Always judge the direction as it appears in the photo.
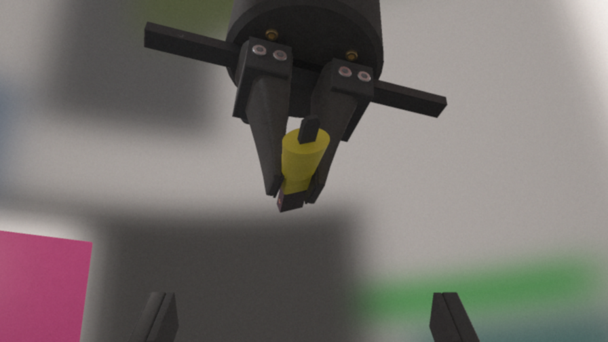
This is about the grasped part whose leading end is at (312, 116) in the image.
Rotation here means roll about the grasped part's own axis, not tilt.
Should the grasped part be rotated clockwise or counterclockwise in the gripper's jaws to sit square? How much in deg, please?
22.9 deg clockwise
